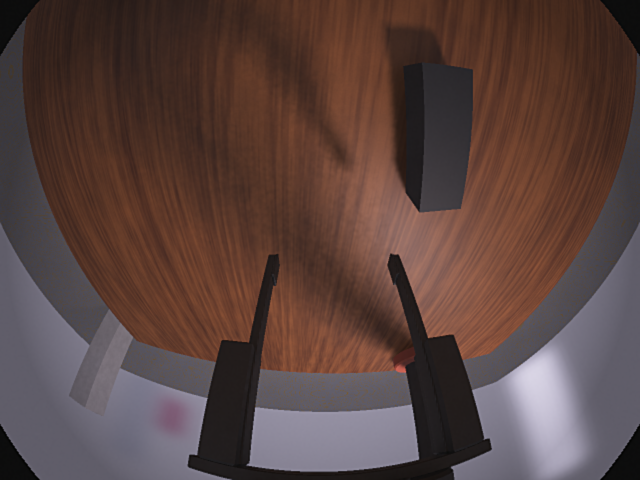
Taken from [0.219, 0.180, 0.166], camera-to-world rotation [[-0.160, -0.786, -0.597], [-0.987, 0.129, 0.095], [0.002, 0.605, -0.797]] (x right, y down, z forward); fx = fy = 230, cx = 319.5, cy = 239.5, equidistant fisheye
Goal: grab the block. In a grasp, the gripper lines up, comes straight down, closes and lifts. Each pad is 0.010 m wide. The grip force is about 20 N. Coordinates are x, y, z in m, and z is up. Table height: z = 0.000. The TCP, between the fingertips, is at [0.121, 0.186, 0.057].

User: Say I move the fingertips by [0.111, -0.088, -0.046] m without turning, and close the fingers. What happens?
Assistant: It's held firmly, and lifts cleanly.
